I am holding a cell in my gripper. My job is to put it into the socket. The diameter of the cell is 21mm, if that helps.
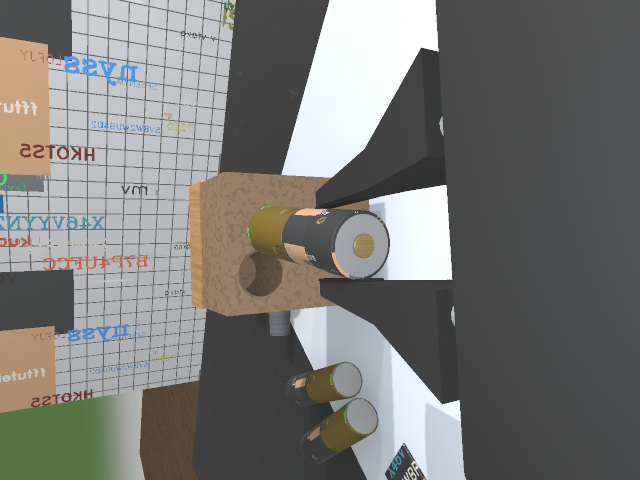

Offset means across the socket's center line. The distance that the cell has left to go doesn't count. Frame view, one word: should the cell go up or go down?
down

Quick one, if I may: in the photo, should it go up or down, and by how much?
Down, 20 mm

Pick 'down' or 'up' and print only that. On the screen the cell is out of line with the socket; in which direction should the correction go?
down

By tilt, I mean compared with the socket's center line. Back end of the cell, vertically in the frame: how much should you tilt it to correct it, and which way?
6°, up

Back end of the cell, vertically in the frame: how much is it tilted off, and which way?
6°, down

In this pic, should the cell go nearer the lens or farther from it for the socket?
Farther
